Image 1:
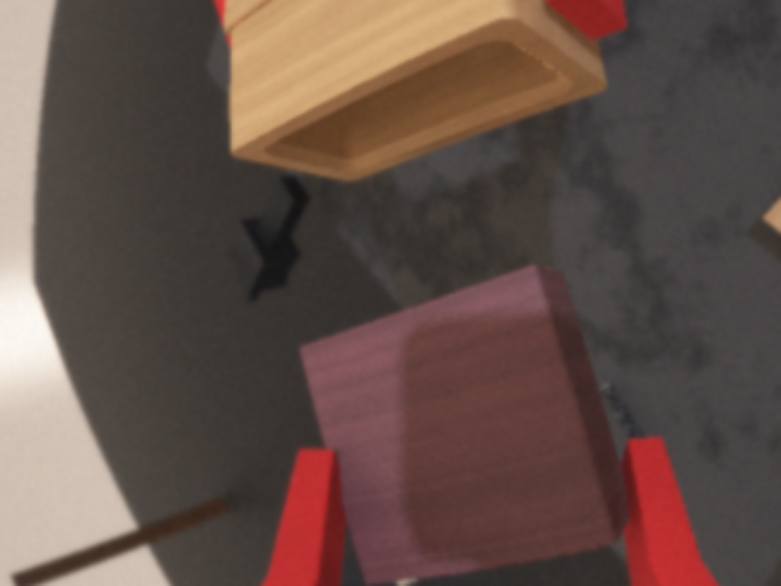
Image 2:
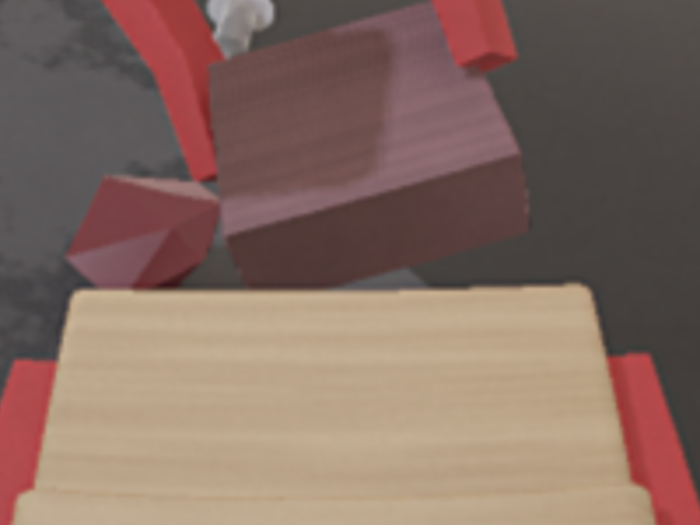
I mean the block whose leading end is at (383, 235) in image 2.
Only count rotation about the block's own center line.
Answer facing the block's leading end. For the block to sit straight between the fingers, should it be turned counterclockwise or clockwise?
counterclockwise

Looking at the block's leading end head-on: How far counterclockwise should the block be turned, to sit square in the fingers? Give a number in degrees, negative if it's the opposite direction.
22

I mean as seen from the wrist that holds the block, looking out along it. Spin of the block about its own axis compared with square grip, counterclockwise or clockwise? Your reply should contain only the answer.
counterclockwise

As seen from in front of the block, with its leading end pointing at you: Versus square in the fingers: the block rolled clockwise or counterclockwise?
clockwise
